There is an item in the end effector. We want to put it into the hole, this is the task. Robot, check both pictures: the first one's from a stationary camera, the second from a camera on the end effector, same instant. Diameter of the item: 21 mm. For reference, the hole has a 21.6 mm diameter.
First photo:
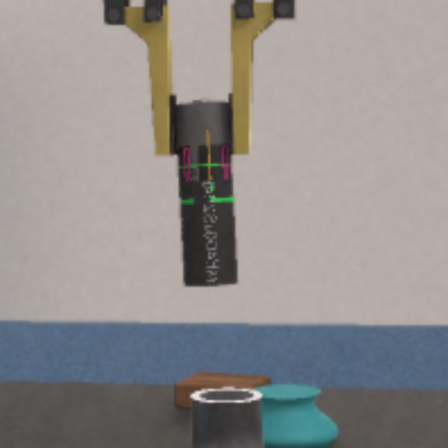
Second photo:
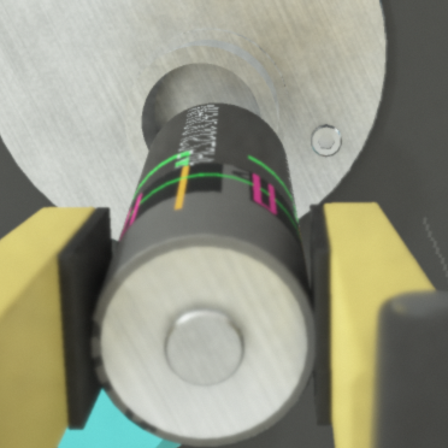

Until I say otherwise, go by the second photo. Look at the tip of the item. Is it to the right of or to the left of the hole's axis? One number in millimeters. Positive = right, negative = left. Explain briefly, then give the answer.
Tip at [217, 173], hole at [201, 123]
Gap along the axis ≈ 42.7 mm
Pushed straight in, it lands at [230, 137]
Its miss has a component of 28.9 px right
Scale that way ≈ 5.54 px/mm
Offset = 28.9 / 5.54 = 5.2 mm
Final answer: 5.2
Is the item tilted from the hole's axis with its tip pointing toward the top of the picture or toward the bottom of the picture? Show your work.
Tip at [217, 173]
50 mm back along its center line: [209, 278]
If it were straight, that would be at [191, 245]
The difference has a component of 33.5 px toward the bottom of the picture
At about 9.09 px/mm, that's 33.5 / 9.09 = 3.7 mm
Its tail end leans asin(3.7 / 50) = 4° that way, so its tip points toward the top of the picture
Final answer: Up
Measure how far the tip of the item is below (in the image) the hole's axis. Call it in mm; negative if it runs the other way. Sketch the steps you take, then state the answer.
Tip at [217, 173], hole at [201, 123]
Gap along the axis ≈ 42.7 mm
Pushed straight in, it lands at [230, 137]
Its miss has a component of 14.0 px toward the bottom of the picture
Scale that way ≈ 5.54 px/mm
Offset = 14.0 / 5.54 = 2.5 mm
Final answer: 2.5
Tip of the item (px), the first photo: [211, 284]
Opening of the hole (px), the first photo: [226, 395]
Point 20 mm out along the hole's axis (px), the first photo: [225, 344]
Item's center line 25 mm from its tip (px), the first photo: [207, 220]
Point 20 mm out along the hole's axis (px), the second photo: [193, 137]
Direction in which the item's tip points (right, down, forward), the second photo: [-0.06, -0.32, 0.95]
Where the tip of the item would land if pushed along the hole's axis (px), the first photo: [213, 394]
